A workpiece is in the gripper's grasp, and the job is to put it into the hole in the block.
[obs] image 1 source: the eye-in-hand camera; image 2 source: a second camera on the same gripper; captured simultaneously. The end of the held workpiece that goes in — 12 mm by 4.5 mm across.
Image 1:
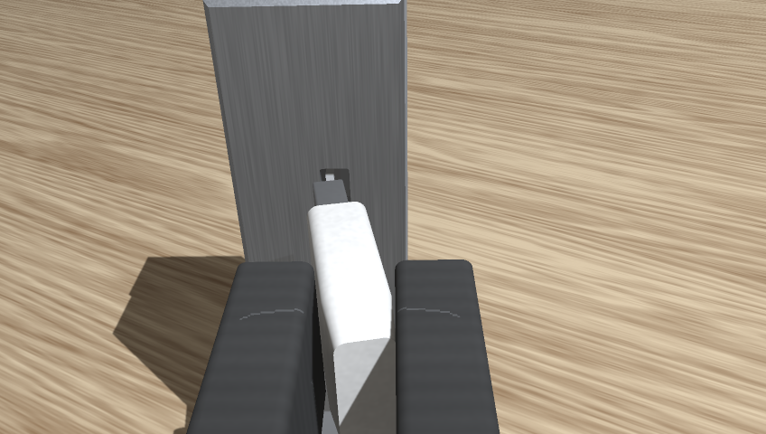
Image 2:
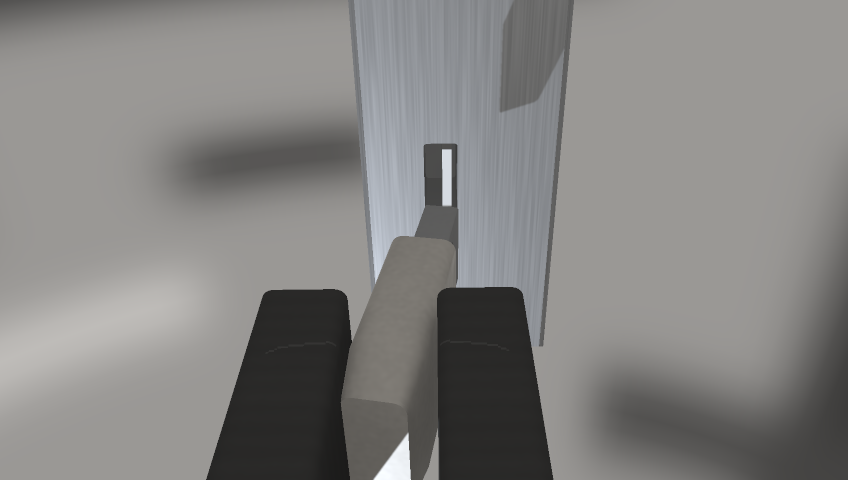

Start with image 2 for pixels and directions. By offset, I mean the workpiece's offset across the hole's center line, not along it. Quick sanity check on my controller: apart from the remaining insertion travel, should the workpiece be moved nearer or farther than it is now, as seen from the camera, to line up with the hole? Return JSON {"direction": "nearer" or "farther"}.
{"direction": "nearer"}
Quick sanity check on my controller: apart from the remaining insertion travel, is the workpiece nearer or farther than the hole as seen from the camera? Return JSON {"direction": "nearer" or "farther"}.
{"direction": "farther"}
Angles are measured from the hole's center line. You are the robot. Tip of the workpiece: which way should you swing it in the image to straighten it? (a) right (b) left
b
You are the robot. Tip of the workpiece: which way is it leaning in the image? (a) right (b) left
a
